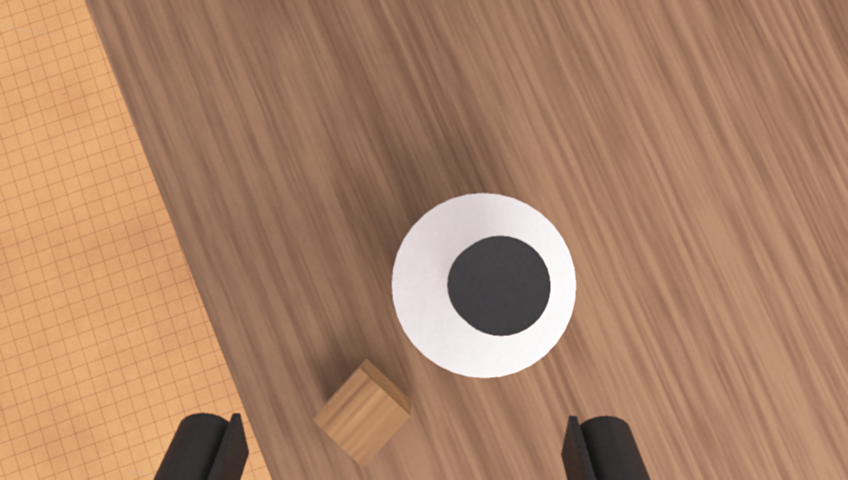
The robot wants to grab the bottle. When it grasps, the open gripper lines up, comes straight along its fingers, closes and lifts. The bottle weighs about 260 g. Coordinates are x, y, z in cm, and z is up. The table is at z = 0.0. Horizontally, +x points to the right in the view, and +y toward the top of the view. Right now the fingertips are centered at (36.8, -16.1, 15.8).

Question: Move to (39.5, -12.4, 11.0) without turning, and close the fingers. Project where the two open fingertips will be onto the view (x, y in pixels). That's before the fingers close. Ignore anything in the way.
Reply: (375, 278) and (607, 280)

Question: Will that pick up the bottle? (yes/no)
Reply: yes
